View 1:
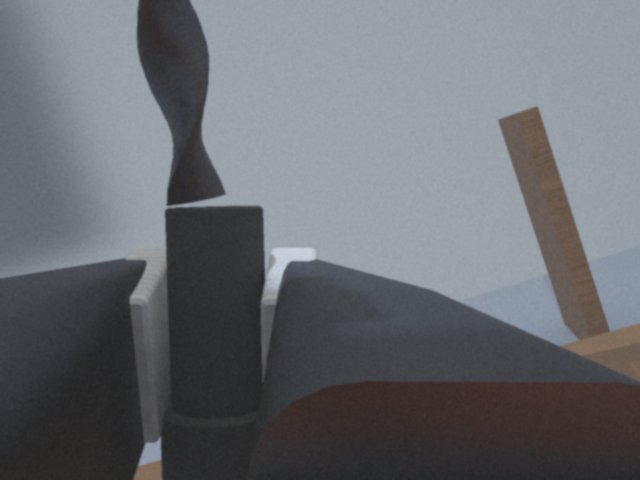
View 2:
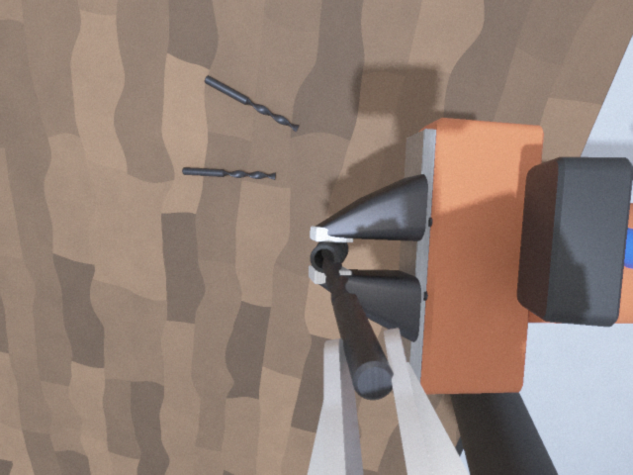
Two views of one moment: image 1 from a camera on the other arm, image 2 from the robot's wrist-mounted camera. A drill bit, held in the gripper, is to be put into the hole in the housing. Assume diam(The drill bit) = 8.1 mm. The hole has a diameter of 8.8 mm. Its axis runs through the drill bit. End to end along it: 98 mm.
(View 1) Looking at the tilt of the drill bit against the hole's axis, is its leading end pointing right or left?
right

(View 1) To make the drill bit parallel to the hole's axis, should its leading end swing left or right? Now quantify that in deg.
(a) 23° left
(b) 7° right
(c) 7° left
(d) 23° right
c

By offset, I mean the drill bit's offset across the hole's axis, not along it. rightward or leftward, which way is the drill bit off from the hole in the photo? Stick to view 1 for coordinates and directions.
leftward

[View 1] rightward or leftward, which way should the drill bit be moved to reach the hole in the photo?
rightward

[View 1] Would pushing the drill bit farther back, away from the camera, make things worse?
No

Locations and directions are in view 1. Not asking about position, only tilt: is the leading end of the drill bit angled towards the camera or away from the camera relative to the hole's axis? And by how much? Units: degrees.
10° away

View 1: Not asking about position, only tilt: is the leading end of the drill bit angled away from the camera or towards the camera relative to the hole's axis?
away
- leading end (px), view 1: (196, 199)
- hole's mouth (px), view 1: (214, 206)
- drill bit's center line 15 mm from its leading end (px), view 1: (177, 75)
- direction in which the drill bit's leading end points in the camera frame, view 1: [0.11, 0.97, 0.23]
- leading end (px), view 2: (331, 263)
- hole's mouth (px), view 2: (324, 258)
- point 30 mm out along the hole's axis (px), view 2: (313, 269)
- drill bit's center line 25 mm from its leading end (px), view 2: (336, 279)
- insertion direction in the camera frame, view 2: [0.17, -0.10, 0.98]
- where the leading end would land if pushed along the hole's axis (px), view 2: (331, 263)
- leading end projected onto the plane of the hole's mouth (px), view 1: (197, 206)
